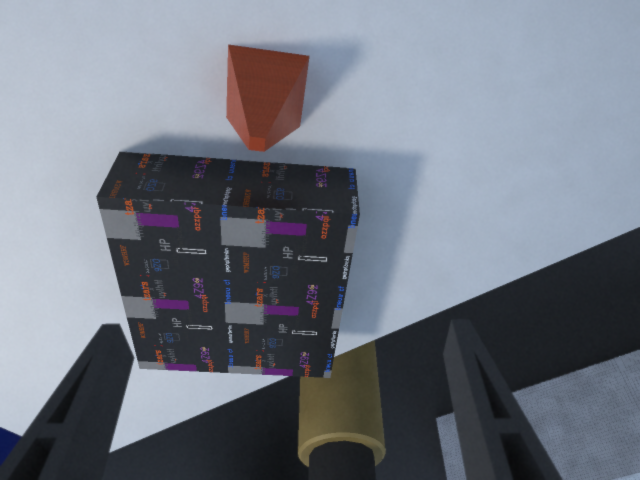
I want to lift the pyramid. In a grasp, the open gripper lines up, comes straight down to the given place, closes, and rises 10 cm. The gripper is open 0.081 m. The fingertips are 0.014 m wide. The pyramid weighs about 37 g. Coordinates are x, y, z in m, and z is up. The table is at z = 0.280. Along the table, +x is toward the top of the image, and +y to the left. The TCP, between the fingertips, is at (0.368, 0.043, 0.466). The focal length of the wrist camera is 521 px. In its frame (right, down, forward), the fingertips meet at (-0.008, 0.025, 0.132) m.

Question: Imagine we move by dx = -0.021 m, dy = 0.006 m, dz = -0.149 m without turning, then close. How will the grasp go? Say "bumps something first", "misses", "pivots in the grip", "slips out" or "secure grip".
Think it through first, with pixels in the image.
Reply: Open fingertips: (208, 120) and (373, 117)
Their height above the table: 0.037 m
Way in: clear.
The fingers overlap it by 0.021 m from their tips.
Width at the pads: 0.020 m
Once gripped, the pads press on it about 15° from head-on.
Weight: about 37 g
Center of mass: (263, 102), 0.002 m horizontally from the middle of where it's gripped
The pads can hold that.
Answer: secure grip

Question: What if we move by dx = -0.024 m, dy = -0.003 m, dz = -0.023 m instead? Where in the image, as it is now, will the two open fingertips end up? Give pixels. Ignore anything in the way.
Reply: (174, 328) and (430, 325)

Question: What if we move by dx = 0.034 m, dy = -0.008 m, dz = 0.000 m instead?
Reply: (127, 243) and (513, 238)

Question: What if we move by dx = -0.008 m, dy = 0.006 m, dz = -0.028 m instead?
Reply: (139, 281) and (405, 278)
